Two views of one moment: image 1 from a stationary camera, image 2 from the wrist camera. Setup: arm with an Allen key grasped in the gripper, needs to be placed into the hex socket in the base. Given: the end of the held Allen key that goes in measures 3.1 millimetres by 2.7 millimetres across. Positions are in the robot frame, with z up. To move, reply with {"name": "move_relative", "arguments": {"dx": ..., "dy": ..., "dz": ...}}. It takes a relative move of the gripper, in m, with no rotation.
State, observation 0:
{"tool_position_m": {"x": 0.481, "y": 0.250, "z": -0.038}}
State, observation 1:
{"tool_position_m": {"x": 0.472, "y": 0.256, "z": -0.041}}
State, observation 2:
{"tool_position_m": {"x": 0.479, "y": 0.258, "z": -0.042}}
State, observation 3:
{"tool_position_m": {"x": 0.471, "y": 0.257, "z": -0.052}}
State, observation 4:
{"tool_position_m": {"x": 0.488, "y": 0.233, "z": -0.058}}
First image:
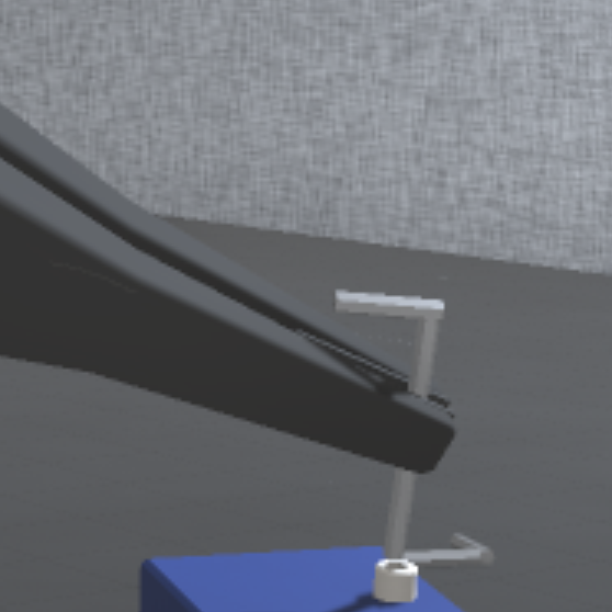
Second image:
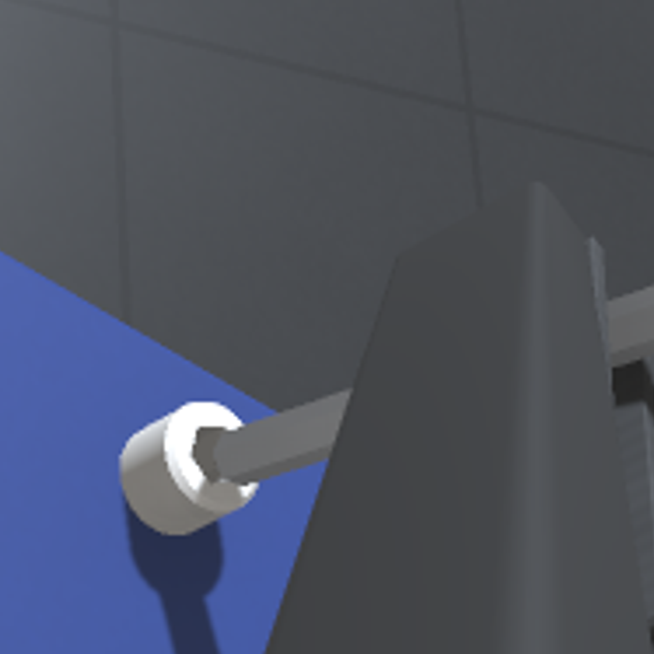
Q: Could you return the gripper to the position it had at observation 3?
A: {"name": "move_relative", "arguments": {"dx": -0.017, "dy": 0.024, "dz": 0.006}}
